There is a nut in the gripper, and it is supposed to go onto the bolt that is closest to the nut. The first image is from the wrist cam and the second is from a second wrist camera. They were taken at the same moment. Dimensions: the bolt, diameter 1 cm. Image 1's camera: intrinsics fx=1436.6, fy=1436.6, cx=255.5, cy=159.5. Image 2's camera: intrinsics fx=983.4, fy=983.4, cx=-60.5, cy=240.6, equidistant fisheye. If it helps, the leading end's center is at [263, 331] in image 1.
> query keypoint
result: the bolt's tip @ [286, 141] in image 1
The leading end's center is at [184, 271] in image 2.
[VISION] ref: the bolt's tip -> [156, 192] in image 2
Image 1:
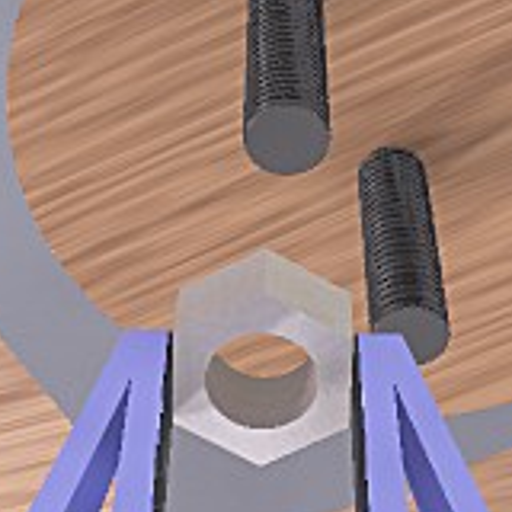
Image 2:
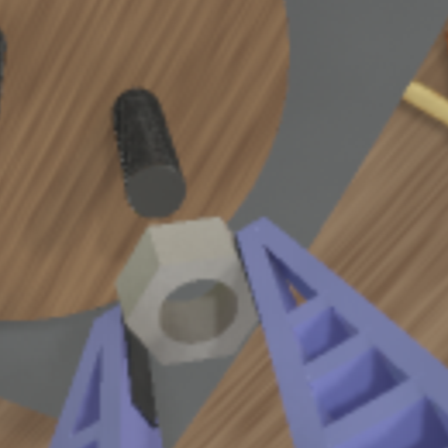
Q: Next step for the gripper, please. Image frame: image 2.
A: Tilt the nut's back end 3.7° to the left and 7.7° toward the viewer, pivoting on its leading end. Move the nut 1.3 mm to the left and 2.9 mm away from the viewer. Then push it straight on.
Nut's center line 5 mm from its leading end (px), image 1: [262, 360]
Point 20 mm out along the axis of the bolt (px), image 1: [287, 249]
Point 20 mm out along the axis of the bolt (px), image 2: [170, 254]
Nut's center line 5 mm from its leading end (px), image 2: [192, 294]
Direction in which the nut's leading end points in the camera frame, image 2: [-0.01, -0.57, 0.82]
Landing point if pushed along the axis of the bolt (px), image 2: [160, 174]
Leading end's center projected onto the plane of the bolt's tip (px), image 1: [266, 158]
